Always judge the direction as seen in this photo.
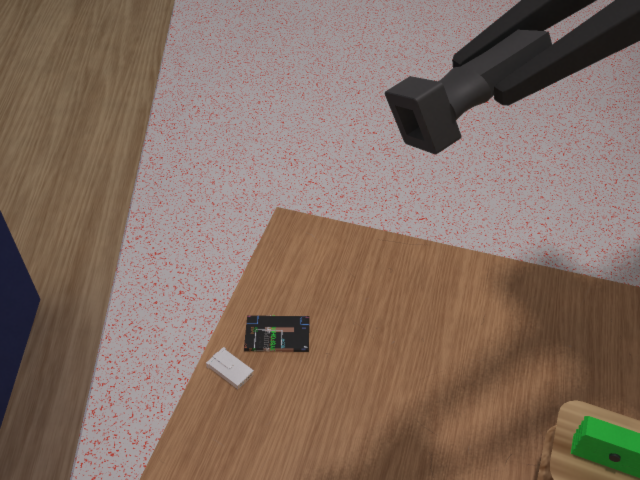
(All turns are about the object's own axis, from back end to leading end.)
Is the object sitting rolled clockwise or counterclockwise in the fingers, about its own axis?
Counterclockwise
